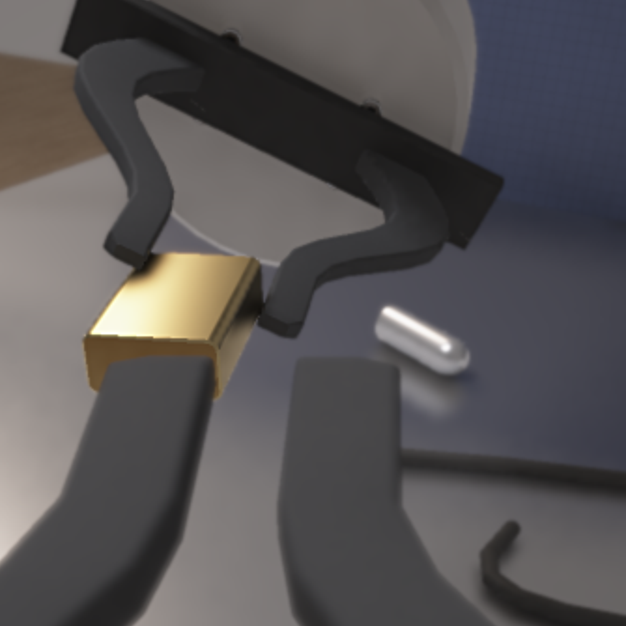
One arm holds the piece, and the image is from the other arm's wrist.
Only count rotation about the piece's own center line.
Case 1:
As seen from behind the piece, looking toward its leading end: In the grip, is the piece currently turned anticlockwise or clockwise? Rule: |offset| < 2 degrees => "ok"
clockwise

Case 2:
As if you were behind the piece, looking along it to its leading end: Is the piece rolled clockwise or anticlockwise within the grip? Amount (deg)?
clockwise, 26 degrees

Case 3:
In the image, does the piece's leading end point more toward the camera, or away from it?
toward

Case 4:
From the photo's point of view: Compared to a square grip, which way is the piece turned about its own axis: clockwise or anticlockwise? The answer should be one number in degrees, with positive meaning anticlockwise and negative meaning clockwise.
26
